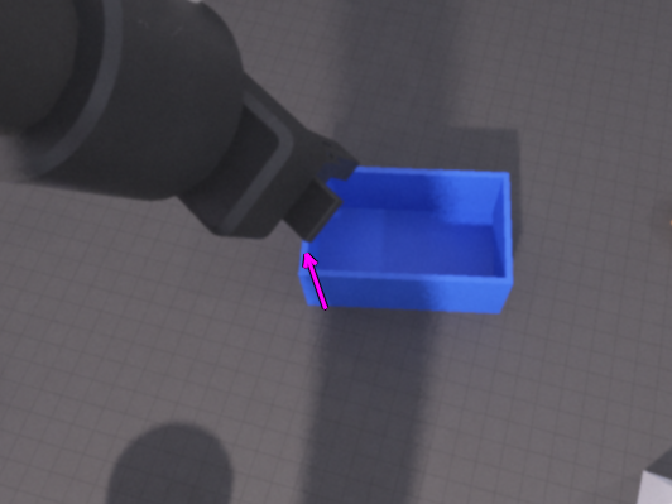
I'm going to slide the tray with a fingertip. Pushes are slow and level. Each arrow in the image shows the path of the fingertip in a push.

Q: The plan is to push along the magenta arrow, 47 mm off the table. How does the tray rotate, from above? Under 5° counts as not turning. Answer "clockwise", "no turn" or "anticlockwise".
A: clockwise
